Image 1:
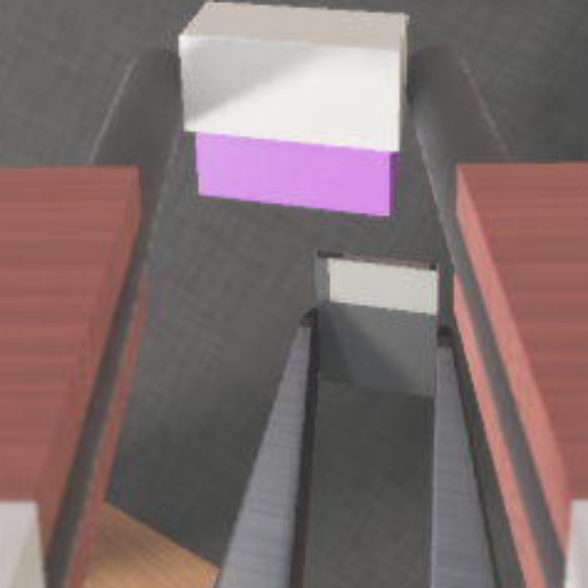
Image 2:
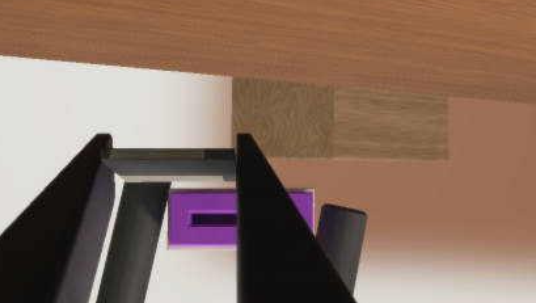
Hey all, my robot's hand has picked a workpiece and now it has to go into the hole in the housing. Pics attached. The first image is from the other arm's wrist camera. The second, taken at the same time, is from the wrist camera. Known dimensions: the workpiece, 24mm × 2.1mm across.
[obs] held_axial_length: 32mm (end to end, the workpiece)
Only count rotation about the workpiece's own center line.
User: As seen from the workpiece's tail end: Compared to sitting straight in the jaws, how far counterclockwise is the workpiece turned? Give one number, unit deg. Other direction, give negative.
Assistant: 0
